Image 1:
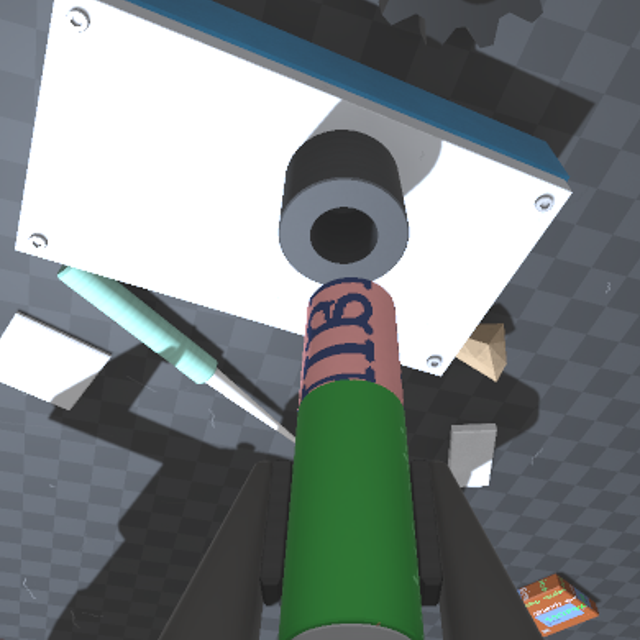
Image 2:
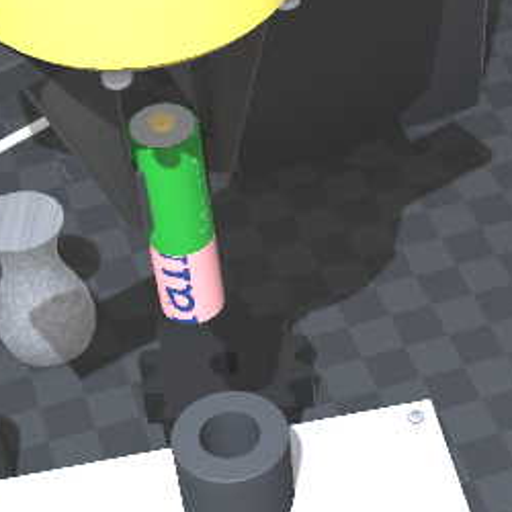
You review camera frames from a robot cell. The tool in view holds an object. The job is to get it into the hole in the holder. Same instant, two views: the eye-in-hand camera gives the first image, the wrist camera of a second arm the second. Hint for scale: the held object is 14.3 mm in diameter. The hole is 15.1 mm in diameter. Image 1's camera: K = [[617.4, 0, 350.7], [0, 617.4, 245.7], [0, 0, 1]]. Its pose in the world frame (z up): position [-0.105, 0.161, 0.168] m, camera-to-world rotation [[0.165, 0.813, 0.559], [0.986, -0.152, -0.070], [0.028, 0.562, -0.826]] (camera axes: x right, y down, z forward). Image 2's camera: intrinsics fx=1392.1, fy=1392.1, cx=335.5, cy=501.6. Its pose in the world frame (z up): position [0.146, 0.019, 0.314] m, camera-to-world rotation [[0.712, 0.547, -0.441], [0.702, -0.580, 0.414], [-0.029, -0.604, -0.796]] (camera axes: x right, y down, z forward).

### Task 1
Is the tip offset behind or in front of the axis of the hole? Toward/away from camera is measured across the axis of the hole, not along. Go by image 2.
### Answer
behind
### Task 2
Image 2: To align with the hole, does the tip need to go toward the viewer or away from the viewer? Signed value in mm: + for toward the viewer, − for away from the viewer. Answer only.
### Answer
+9.1
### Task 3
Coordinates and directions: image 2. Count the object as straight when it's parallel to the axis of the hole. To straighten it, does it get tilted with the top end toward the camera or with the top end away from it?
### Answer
Top away
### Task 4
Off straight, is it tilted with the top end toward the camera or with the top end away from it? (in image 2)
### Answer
Top toward
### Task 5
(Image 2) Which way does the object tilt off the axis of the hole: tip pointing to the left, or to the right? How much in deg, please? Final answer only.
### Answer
right, 1°
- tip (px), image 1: (351, 310)
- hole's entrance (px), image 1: (344, 236)
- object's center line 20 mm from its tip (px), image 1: (351, 408)
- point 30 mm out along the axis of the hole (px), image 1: (347, 327)
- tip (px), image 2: (193, 301)
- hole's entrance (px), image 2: (229, 434)
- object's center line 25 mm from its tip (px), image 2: (178, 219)
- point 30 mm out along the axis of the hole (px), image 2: (217, 349)
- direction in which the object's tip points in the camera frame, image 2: [0.04, 0.58, 0.82]
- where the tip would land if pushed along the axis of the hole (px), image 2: (209, 408)
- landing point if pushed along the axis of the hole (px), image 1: (346, 197)
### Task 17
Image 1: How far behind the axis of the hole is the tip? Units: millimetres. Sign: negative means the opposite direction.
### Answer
-9.9
